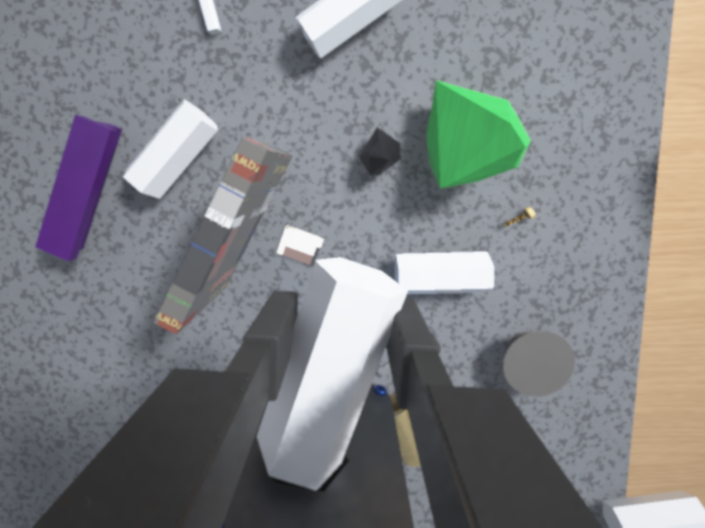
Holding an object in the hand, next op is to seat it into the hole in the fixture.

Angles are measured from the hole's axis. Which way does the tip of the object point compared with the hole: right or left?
Left
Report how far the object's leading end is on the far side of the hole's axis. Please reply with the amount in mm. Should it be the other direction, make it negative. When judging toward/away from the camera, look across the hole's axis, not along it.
-3.5
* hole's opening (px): (304, 452)
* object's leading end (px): (299, 449)
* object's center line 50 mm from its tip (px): (343, 327)
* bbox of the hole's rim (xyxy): [261, 422, 346, 490]
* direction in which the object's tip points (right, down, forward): [-0.32, 0.93, 0.16]
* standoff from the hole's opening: 4.0 mm
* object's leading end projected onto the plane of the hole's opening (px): (297, 459)
